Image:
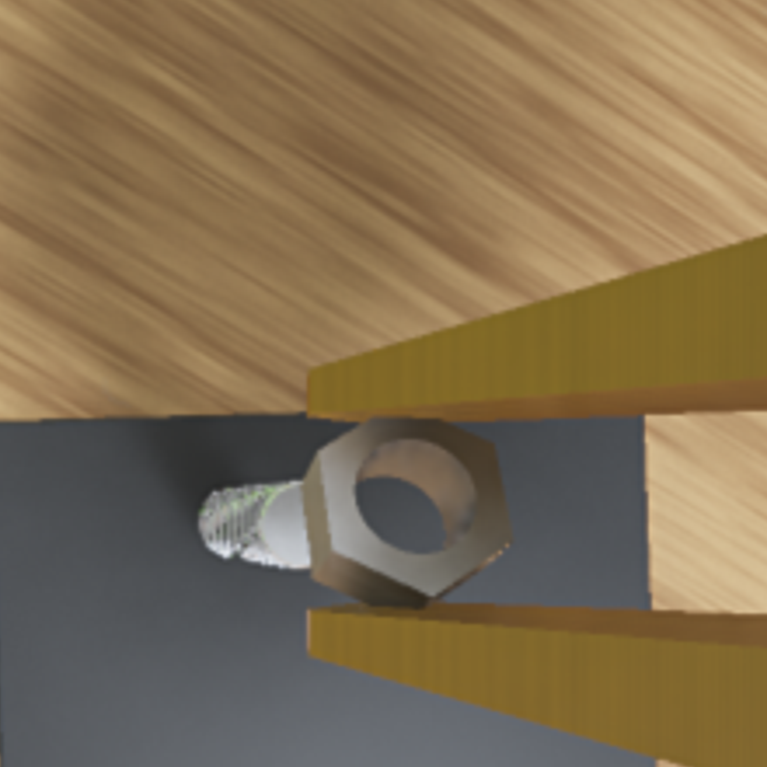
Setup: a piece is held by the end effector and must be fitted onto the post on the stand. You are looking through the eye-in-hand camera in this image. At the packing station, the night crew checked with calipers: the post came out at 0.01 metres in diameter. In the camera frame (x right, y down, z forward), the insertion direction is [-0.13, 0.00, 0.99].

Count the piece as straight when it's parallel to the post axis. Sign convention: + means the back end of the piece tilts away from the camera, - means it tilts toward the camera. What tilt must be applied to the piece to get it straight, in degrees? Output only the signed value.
+4
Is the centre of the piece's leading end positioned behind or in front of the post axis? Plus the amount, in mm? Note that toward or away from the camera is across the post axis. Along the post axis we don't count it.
2.4 mm behind
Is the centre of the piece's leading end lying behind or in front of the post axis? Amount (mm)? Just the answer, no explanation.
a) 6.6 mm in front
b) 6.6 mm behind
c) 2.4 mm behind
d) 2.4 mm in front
c
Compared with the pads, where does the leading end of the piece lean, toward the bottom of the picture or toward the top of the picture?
down
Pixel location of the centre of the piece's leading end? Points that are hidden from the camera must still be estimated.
[389, 528]
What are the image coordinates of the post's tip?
[302, 525]
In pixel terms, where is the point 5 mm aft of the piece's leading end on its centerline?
[404, 509]
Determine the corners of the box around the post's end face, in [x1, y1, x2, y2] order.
[261, 482, 343, 567]
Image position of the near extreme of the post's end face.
[260, 523]
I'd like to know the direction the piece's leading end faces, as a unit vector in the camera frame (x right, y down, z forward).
[-0.06, 0.36, 0.93]
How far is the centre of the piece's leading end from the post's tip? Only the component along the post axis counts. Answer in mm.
21.2 mm
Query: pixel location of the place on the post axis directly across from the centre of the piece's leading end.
[365, 527]
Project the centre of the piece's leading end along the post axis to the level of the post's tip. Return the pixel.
[322, 526]
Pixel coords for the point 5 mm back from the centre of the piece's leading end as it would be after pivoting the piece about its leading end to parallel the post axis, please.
[408, 529]
